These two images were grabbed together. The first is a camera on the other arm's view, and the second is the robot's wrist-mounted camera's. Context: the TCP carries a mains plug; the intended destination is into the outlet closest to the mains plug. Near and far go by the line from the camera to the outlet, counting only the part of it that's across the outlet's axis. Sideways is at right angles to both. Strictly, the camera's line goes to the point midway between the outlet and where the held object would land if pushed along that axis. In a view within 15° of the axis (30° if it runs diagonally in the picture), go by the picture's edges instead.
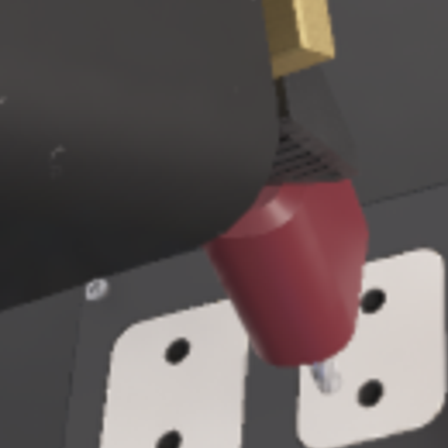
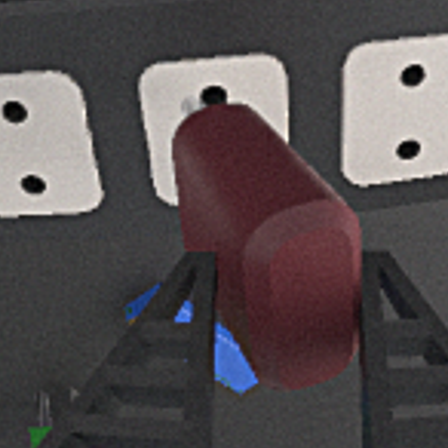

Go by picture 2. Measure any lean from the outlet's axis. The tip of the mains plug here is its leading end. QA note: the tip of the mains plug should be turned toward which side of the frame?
Right
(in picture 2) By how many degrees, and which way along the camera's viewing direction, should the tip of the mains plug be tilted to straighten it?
10° toward the camera
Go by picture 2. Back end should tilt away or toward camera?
away
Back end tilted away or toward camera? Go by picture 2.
toward
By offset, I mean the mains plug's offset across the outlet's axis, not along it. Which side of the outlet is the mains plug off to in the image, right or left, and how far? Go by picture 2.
Left, 4.7 mm
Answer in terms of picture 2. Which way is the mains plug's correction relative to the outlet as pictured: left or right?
Right
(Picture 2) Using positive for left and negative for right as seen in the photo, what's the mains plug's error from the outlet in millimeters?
+4.7 mm
